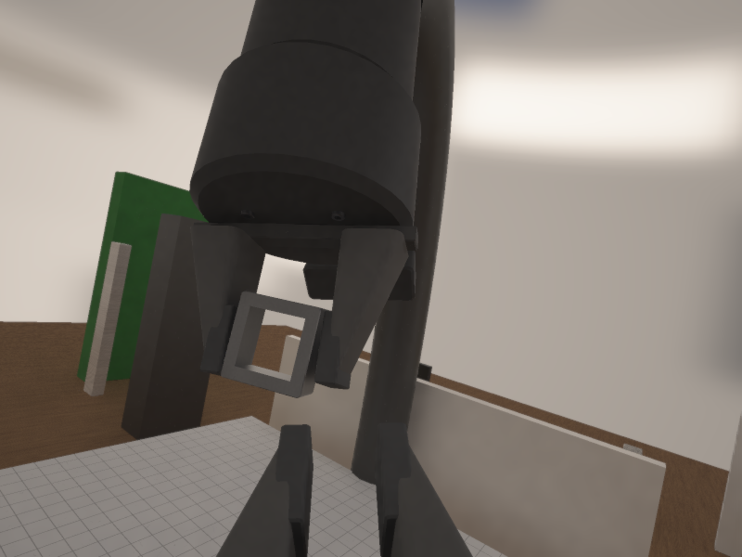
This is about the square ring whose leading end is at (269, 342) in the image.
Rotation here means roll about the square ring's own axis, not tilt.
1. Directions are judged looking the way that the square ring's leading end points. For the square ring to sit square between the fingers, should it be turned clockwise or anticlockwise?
Clockwise
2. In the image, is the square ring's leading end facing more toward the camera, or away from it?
Toward
